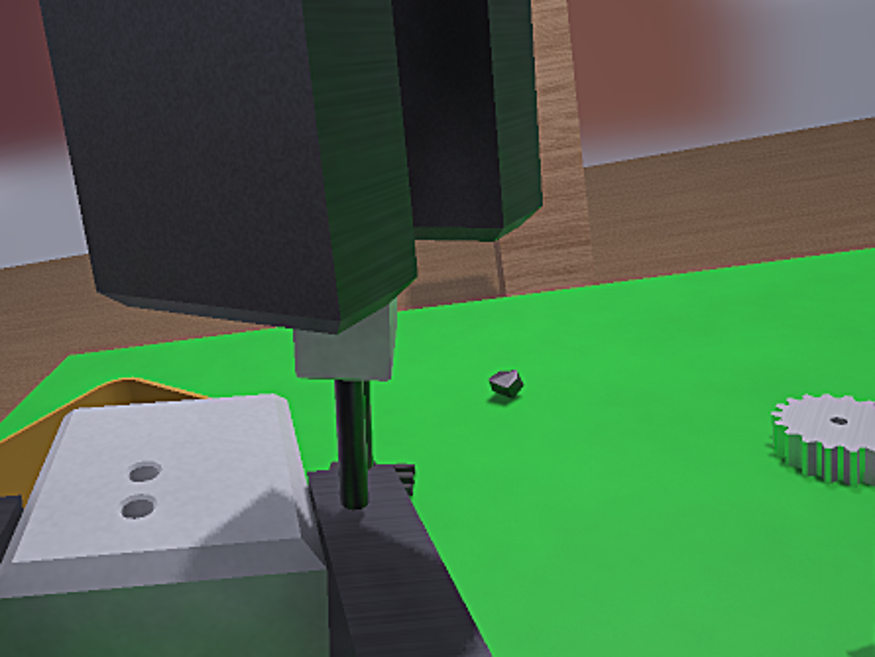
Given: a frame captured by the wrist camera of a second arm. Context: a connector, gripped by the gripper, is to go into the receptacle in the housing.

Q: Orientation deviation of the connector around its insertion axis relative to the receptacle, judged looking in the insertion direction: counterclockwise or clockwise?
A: clockwise
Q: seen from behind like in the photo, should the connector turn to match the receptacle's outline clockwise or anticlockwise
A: anticlockwise
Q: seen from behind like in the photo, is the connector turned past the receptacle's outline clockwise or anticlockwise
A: clockwise
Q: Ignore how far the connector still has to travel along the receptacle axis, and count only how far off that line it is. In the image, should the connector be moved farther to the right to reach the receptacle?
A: No
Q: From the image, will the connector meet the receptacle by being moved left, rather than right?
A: Yes
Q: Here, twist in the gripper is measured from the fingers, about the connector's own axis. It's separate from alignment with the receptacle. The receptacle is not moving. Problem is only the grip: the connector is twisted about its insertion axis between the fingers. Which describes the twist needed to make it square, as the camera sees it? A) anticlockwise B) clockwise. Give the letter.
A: B
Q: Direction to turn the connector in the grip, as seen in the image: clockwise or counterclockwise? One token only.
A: clockwise
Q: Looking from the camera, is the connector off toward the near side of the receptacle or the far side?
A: Near side
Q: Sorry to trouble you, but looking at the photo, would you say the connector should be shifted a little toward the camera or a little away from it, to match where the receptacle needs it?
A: away
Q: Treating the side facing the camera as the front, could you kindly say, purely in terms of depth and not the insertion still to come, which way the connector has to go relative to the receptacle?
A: Toward the back
